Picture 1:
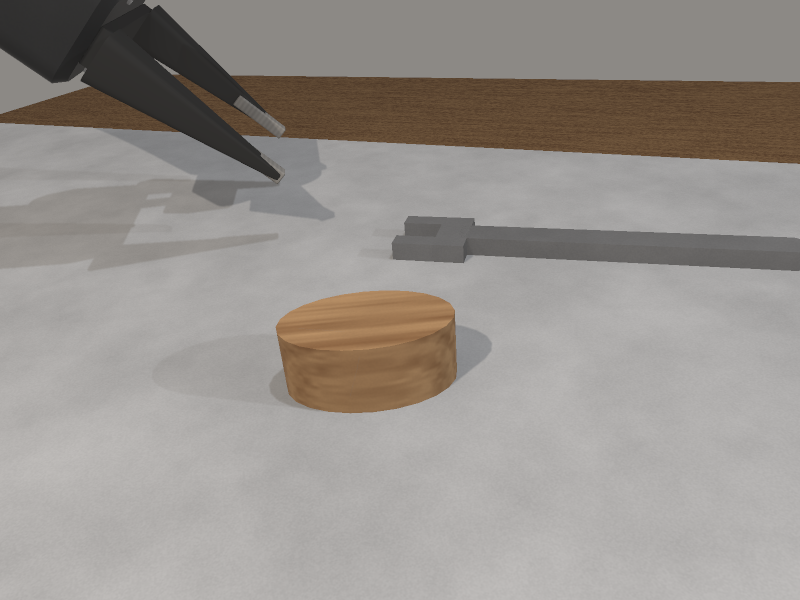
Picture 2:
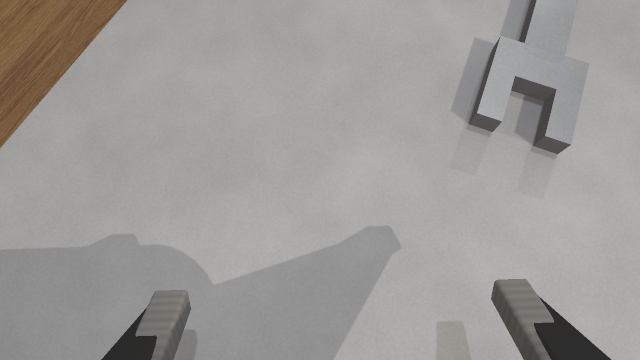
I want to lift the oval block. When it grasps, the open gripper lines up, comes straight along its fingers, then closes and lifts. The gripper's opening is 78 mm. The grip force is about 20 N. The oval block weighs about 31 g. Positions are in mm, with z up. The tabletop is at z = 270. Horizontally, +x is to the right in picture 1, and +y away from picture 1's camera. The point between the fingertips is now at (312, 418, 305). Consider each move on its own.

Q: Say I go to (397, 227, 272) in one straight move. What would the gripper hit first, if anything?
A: The oval block

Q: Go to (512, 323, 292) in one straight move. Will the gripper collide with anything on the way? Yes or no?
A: No

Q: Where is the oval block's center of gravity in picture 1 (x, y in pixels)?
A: (368, 349)

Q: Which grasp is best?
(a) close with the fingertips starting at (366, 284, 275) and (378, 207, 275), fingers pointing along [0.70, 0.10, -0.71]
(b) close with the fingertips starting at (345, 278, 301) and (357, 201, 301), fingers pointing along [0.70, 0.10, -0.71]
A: (a)

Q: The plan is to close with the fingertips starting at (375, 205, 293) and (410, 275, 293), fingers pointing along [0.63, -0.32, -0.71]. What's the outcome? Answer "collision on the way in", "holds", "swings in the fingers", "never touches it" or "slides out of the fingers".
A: slides out of the fingers

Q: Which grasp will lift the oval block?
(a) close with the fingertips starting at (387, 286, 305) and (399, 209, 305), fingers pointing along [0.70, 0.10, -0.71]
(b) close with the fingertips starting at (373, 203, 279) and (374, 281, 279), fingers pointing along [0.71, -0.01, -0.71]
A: (b)

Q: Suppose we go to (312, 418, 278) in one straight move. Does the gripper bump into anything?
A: No.

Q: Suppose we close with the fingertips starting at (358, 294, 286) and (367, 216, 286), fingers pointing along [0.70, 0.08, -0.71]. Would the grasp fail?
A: No

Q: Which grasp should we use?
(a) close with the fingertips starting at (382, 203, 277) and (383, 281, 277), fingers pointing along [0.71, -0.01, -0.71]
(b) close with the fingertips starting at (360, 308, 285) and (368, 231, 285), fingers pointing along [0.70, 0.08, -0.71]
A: (a)
